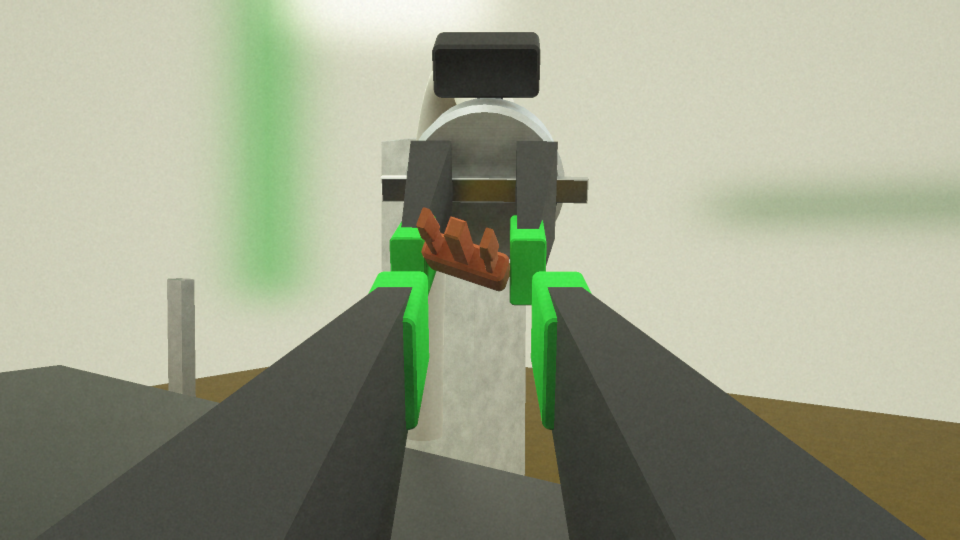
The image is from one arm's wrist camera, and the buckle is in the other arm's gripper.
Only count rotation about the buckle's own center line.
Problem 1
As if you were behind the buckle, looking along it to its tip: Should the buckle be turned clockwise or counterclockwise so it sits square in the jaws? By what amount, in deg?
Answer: clockwise, 18°
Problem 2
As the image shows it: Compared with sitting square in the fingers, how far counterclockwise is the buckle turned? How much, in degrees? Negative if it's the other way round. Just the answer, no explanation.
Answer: -18
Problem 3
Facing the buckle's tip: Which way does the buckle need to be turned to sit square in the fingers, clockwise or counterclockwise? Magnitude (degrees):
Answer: counterclockwise, 18°
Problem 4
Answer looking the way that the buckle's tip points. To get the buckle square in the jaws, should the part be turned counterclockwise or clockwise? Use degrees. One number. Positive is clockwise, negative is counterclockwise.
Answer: 18
